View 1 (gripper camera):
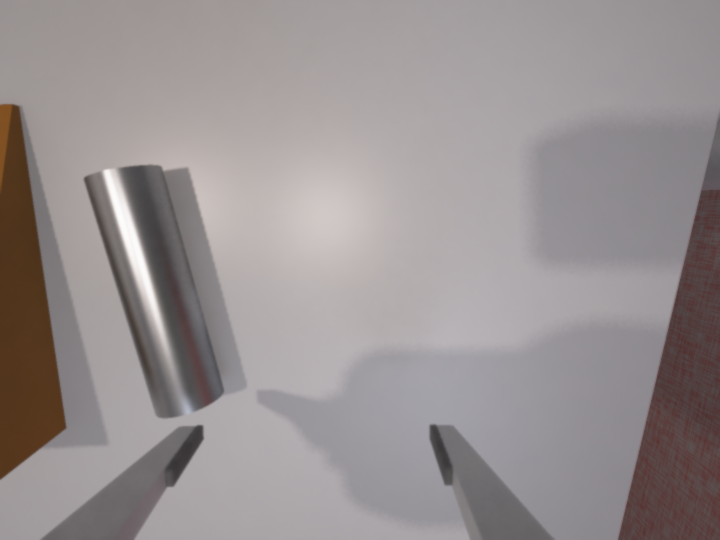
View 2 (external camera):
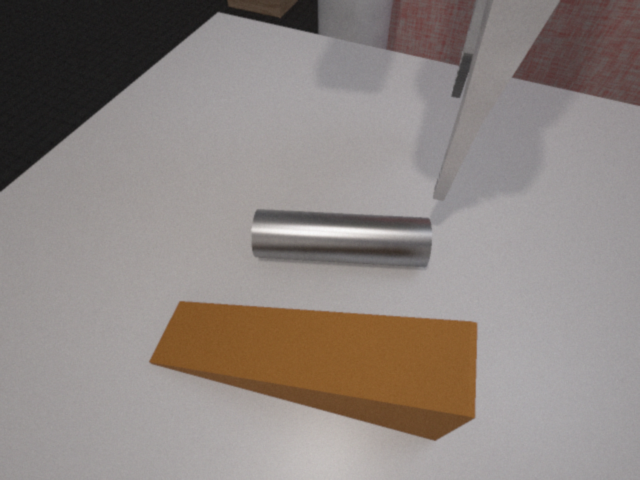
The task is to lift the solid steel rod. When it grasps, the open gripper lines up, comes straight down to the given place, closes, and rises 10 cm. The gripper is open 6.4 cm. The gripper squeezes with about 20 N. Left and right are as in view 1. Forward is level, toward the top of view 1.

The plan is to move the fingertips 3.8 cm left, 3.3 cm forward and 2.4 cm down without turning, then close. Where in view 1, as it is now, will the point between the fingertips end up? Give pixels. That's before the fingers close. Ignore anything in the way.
[203, 299]

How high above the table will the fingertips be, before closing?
0.9 cm

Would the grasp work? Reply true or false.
true

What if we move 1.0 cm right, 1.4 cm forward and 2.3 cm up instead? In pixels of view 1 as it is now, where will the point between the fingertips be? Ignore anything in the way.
[352, 421]

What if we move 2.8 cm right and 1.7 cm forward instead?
[415, 374]

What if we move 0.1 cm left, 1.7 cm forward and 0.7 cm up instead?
[309, 385]

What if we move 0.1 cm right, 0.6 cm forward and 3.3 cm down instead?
[325, 370]

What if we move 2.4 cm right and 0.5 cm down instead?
[400, 422]
